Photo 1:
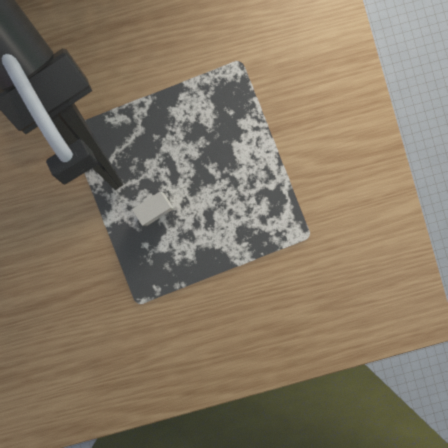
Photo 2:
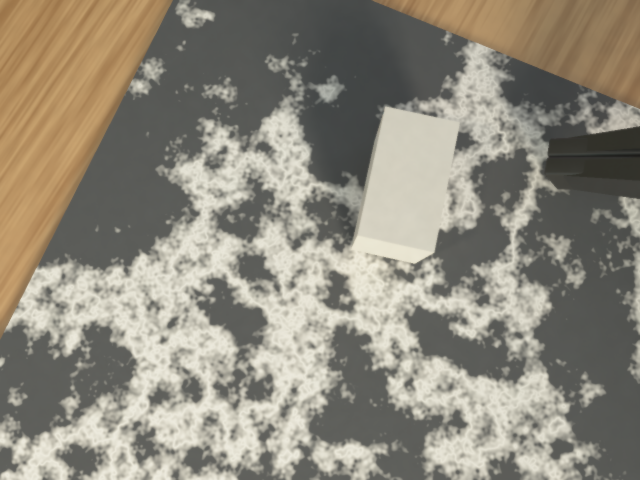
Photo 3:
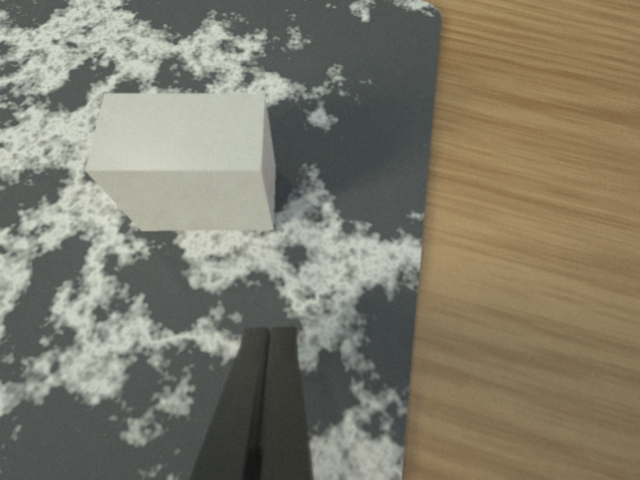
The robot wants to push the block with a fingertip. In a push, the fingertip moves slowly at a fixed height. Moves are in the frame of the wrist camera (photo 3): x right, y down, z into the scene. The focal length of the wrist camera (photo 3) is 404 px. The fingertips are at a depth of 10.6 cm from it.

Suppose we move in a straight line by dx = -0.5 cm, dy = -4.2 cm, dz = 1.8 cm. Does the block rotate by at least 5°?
Yes.

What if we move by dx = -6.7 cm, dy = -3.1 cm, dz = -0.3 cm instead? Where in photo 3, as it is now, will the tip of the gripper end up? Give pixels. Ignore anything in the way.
(9, 233)

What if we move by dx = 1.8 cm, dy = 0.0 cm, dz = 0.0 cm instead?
(341, 351)
